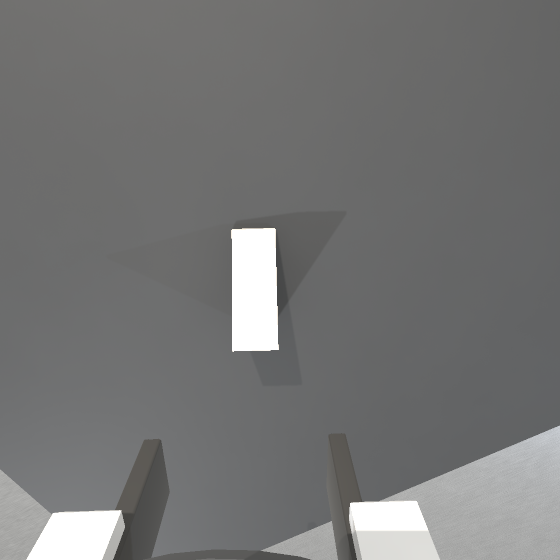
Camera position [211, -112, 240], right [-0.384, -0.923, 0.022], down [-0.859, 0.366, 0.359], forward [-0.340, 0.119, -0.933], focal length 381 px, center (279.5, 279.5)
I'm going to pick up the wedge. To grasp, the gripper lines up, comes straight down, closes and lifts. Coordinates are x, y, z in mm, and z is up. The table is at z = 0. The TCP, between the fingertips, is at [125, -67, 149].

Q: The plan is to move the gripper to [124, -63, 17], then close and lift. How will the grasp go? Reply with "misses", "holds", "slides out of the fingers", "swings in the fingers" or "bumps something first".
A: holds

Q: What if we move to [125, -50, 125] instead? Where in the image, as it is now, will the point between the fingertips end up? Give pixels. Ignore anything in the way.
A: [207, 425]

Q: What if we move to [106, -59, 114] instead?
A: [251, 433]

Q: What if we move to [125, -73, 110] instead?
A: [265, 381]

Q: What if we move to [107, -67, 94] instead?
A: [270, 394]

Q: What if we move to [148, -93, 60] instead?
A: [284, 272]

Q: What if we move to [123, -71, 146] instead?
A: [261, 455]

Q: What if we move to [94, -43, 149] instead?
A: [220, 546]
